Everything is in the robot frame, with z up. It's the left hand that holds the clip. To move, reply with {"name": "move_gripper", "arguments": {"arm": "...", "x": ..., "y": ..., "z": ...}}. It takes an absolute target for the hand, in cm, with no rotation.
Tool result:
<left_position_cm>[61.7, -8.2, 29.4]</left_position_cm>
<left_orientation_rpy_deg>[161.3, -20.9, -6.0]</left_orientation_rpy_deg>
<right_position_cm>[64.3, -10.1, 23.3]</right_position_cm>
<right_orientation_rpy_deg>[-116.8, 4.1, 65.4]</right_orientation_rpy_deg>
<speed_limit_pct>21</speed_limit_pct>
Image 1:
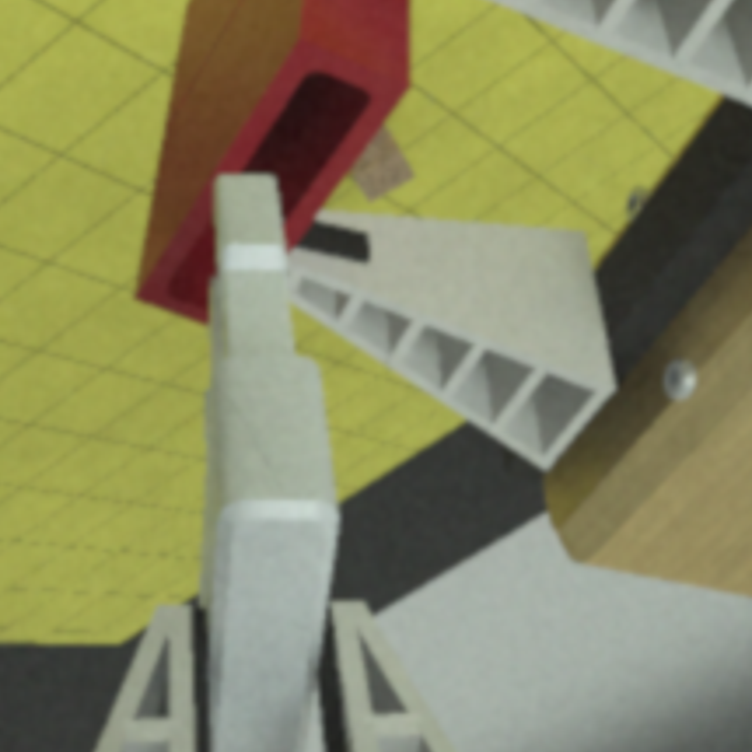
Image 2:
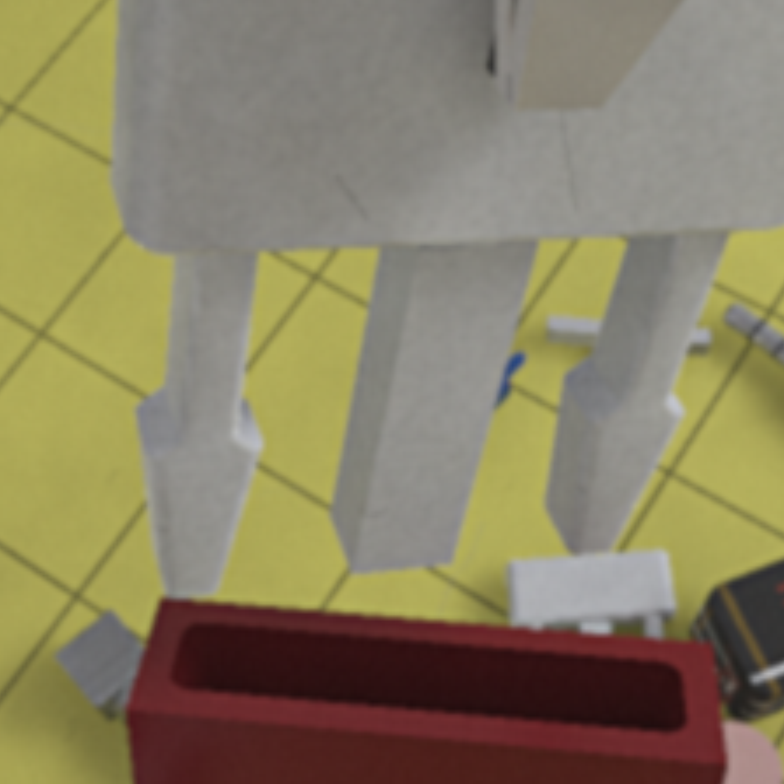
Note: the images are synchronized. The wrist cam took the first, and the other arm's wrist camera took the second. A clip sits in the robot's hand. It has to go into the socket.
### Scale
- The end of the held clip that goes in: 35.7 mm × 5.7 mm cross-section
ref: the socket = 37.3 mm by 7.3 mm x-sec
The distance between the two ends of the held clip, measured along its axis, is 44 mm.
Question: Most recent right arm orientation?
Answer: [-116.8, 4.1, 65.4]
